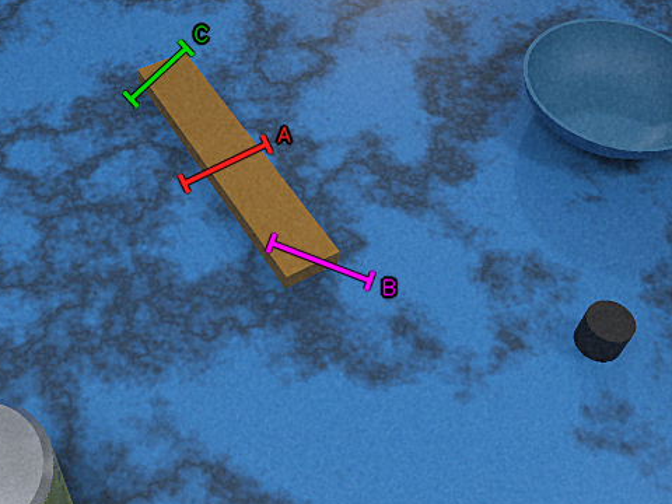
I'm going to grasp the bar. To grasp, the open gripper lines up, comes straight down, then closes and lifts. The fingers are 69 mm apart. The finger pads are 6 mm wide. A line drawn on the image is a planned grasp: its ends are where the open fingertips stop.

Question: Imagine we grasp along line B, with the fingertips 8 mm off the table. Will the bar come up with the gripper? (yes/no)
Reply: no
